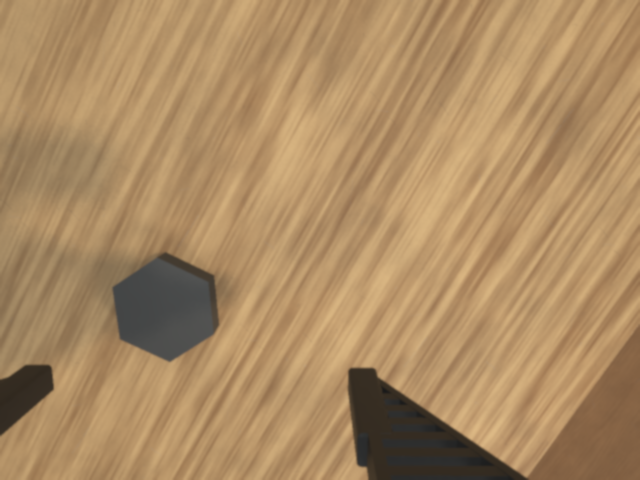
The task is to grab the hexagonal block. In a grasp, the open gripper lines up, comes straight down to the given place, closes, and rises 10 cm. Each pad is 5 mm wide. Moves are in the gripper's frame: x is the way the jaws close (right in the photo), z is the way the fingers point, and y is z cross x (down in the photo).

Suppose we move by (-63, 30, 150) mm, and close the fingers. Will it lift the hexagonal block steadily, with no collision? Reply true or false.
true

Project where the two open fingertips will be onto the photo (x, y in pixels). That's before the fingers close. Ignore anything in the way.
(99, 302) and (230, 304)

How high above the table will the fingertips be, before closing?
7 mm

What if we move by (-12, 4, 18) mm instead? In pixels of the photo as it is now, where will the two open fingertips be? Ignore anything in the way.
(49, 361) and (305, 363)

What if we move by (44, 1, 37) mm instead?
(236, 331) and (462, 334)
